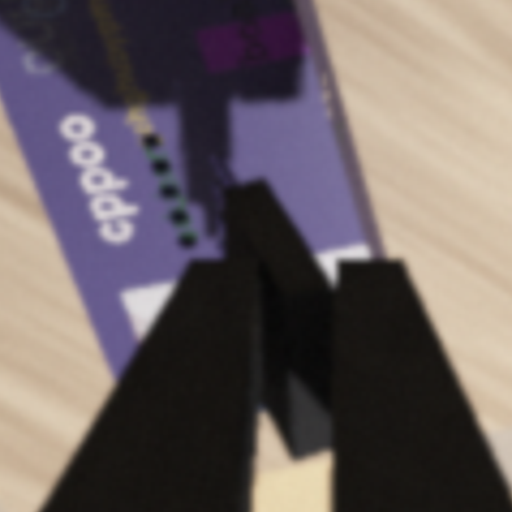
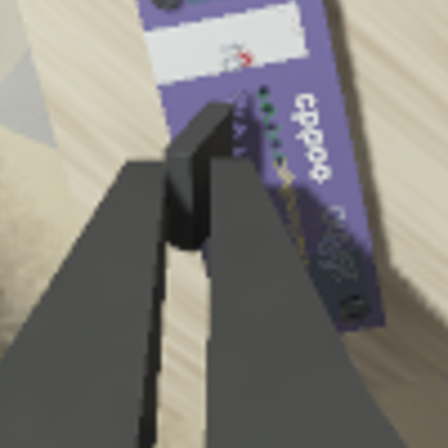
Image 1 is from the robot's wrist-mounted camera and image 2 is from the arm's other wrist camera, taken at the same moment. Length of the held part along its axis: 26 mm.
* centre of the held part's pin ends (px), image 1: (219, 216)
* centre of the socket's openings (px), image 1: (169, 192)
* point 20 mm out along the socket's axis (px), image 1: (156, 340)
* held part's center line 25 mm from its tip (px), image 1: (308, 367)
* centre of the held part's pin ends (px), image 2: (242, 127)
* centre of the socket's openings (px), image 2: (272, 128)
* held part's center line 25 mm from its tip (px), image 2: (181, 200)
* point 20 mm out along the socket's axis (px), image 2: (273, 175)
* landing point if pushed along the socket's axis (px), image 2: (242, 122)
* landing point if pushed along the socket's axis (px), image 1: (220, 199)
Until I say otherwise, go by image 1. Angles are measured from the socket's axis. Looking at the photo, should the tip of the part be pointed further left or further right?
It should be pointed further right.
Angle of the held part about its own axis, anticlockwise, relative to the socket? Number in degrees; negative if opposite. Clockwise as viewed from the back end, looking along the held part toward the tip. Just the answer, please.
-13
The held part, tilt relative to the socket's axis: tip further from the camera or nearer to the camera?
further
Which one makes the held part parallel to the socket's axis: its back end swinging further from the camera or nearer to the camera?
further
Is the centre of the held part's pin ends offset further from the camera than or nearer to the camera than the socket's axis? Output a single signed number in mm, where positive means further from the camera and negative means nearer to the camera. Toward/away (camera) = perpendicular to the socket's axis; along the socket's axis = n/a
1
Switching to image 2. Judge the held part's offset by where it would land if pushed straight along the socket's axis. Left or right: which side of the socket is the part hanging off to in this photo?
left
